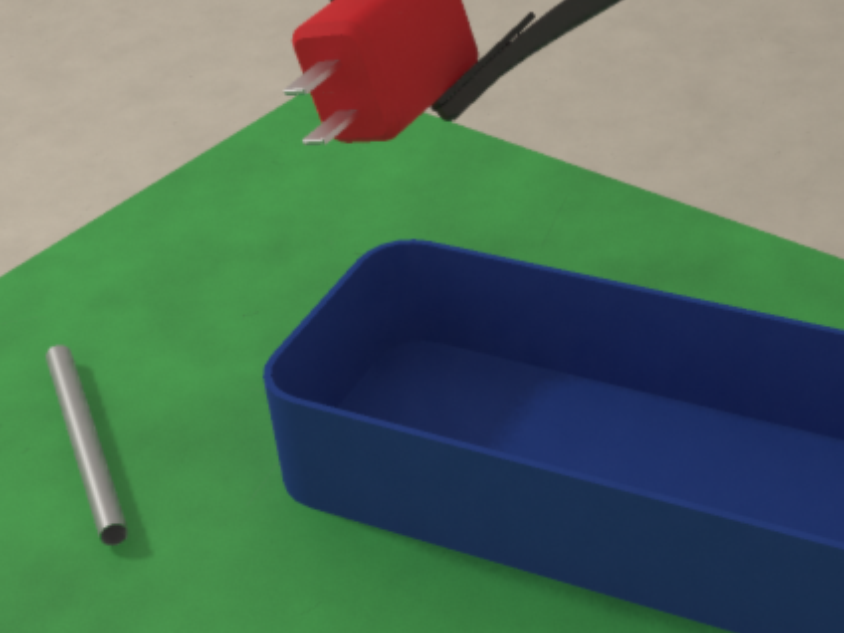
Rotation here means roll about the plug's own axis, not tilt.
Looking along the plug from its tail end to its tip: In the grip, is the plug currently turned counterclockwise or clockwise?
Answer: Counterclockwise

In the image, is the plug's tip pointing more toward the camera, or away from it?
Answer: Toward

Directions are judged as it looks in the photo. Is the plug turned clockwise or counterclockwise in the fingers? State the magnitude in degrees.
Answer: 32 deg clockwise
